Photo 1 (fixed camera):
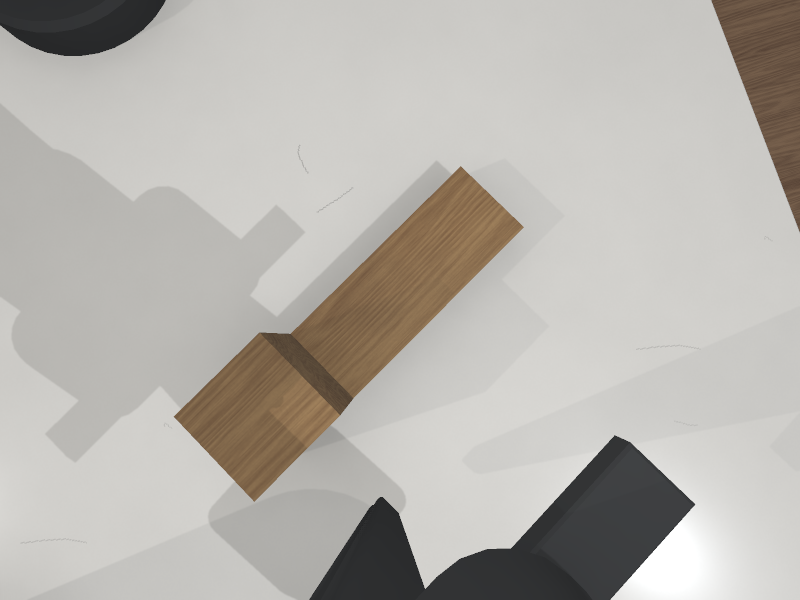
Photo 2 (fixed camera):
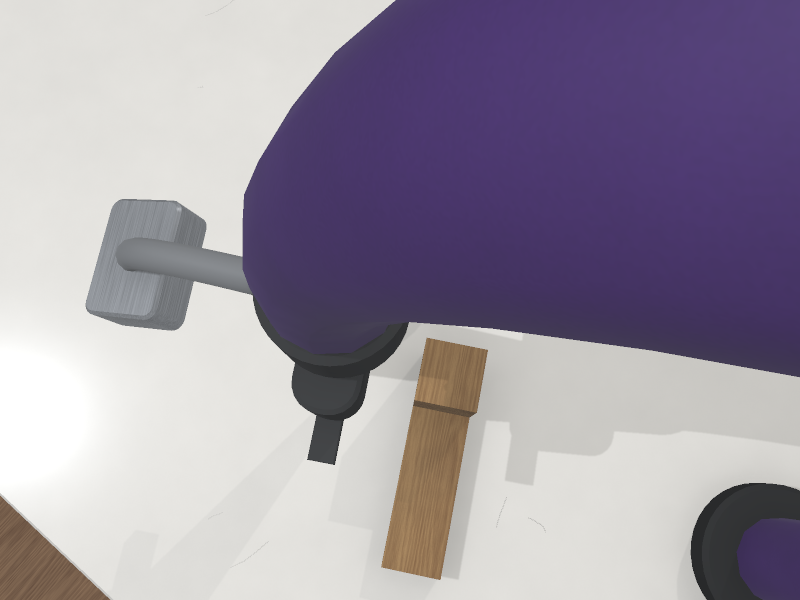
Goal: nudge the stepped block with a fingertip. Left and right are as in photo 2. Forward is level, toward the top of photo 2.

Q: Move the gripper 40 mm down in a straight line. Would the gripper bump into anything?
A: Yes.
